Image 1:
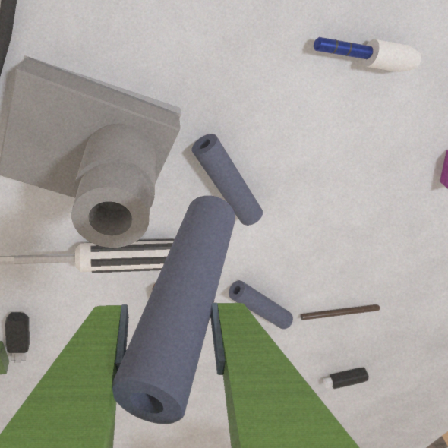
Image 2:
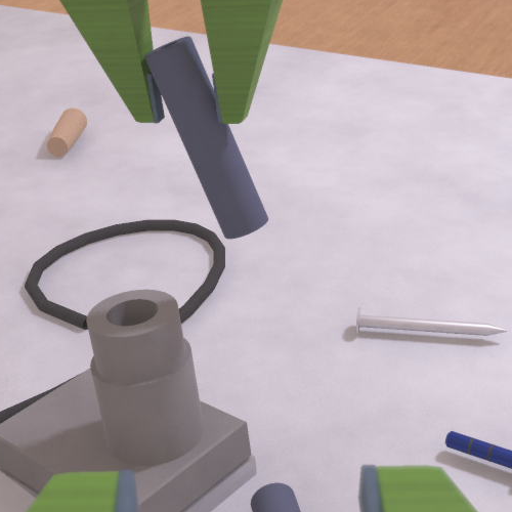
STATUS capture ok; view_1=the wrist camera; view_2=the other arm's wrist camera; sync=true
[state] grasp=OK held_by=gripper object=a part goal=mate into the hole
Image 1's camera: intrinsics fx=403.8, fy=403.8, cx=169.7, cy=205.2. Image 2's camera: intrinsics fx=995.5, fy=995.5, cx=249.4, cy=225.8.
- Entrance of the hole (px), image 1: [110, 219]
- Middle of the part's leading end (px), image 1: [211, 215]
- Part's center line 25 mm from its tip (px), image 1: [193, 268]
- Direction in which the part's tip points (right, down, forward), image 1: [0.28, -0.56, 0.78]
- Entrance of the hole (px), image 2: [132, 312]
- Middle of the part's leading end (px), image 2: [246, 227]
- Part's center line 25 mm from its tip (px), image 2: [217, 159]
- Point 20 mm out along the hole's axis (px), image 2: [122, 260]
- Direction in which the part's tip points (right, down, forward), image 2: [0.38, 0.88, 0.29]
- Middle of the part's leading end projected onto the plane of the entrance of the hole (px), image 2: [254, 290]
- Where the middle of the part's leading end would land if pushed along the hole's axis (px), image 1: [204, 175]
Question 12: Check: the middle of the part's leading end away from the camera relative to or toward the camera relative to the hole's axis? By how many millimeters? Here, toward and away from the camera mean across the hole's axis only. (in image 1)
Toward, 21.7 mm
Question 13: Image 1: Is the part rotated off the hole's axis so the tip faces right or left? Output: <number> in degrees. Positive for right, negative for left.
17.3
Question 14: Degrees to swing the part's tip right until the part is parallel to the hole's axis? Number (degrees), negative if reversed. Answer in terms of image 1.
-17.3
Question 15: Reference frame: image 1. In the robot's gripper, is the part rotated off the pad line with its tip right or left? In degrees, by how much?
Right, 17.2°
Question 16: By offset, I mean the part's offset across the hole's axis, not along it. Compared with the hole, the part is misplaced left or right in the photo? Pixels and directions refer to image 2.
Right
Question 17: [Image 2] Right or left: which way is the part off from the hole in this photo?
It's off to the right.
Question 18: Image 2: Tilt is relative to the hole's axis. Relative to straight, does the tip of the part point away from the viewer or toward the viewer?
toward
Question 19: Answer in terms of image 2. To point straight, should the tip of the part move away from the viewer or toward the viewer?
away
